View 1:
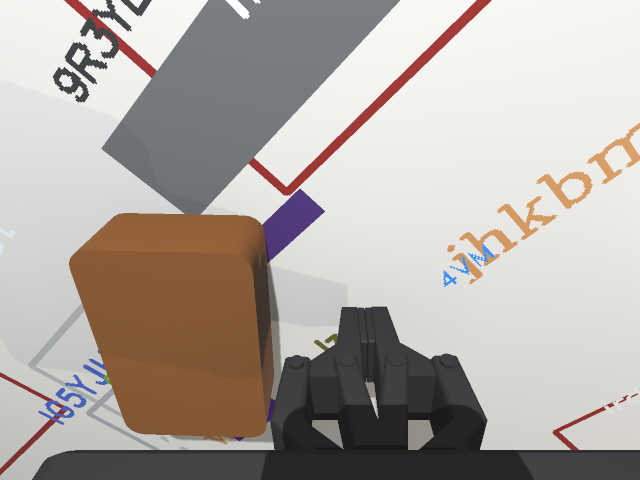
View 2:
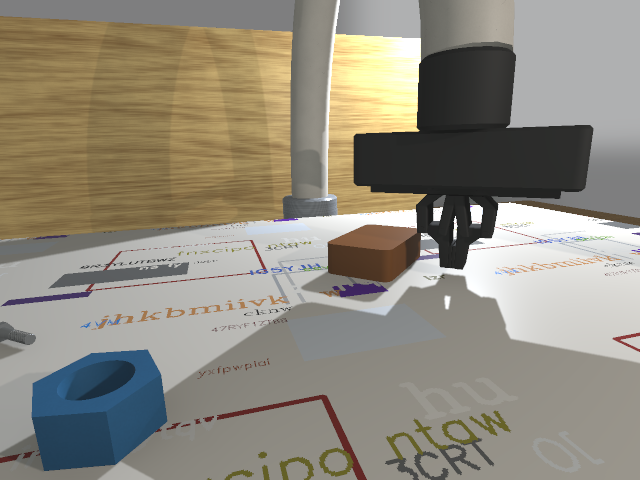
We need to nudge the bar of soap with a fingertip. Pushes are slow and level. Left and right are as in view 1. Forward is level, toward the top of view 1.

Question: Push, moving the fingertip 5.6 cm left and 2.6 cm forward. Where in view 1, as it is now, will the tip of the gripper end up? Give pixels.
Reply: (206, 268)

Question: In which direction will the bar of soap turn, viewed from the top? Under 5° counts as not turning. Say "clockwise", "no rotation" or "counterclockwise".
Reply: counterclockwise

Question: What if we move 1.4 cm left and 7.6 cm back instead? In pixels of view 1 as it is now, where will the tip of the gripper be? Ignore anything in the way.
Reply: (325, 449)

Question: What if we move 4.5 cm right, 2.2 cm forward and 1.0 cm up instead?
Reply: (509, 298)
